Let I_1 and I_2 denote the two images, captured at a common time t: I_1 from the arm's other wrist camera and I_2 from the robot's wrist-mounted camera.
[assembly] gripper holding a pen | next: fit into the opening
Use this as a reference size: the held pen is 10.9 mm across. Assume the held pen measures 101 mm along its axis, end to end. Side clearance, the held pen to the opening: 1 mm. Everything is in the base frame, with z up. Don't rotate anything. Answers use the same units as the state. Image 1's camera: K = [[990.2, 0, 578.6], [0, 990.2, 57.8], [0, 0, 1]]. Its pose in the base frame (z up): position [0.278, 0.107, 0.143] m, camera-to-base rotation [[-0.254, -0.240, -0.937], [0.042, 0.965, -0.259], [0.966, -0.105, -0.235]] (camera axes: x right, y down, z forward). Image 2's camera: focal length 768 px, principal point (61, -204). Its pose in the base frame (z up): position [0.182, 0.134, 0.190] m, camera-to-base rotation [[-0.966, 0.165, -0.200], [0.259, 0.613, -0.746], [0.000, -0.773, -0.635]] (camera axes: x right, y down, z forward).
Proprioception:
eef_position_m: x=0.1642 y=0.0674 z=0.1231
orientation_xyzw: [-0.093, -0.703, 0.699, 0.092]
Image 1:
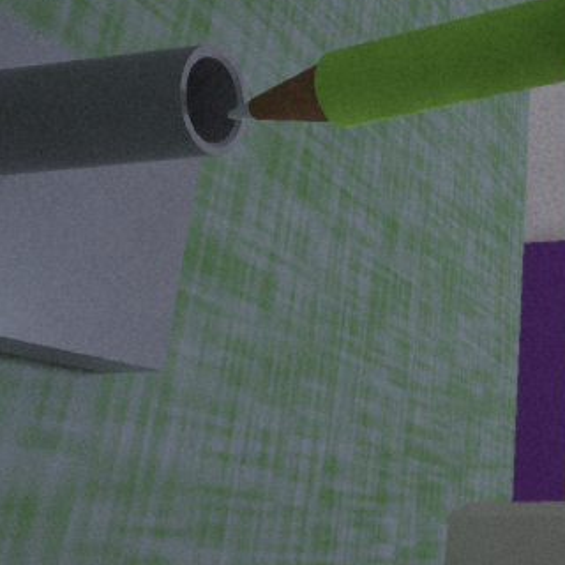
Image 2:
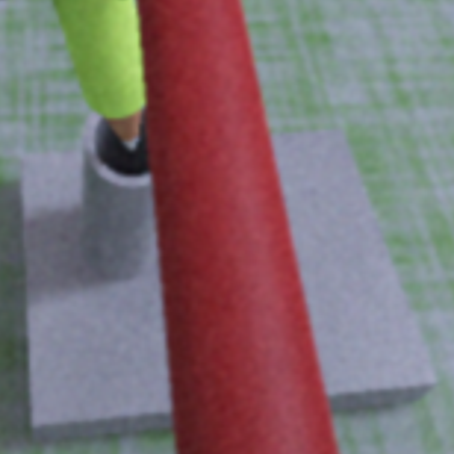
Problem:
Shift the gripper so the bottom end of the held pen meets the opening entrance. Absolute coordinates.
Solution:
x=0.1636 y=0.0647 z=0.1202
